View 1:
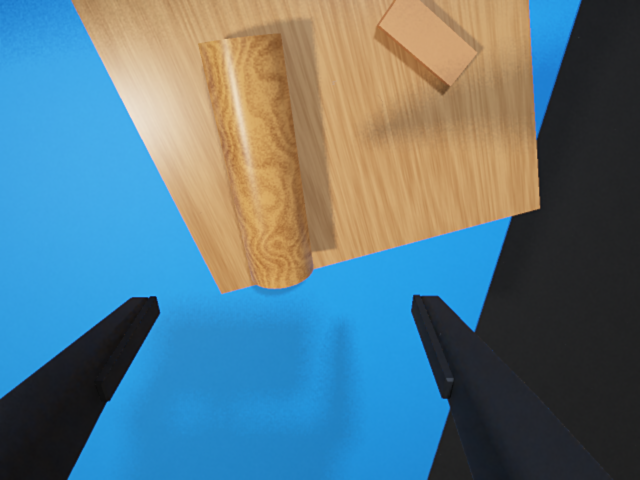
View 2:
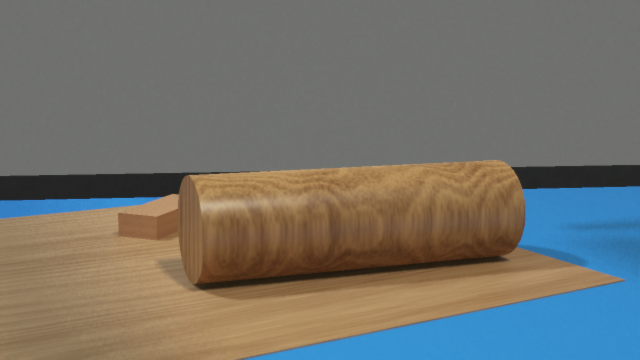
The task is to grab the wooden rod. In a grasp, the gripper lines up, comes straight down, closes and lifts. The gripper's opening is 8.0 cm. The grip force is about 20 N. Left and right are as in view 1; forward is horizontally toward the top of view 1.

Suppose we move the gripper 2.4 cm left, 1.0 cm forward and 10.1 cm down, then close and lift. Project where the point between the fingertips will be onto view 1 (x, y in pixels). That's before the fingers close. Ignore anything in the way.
[252, 176]

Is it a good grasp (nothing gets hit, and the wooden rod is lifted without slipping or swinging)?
No.

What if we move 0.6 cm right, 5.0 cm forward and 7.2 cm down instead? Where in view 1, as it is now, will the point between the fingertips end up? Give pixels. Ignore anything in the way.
[306, 106]

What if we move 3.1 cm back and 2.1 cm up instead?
[285, 426]

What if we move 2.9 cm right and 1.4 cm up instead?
[383, 332]

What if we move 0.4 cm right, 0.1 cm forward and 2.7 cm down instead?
[301, 257]
